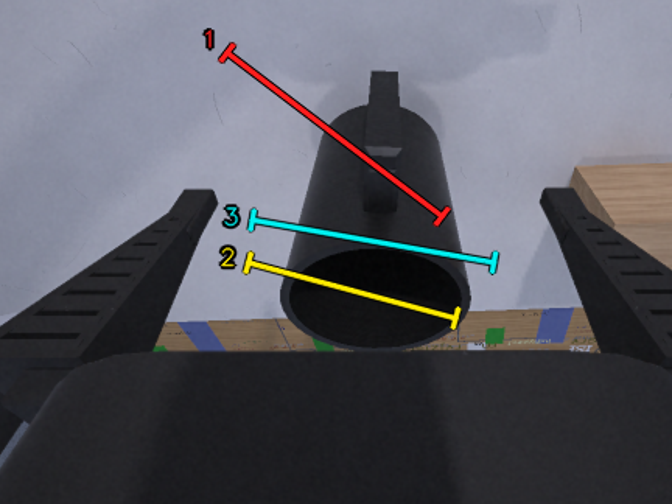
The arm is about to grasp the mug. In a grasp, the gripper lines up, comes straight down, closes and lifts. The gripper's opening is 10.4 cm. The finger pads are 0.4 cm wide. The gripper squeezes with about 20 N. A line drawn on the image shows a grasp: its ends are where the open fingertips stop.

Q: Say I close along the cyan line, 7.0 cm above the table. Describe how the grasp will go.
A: It's held firmly, and lifts cleanly.
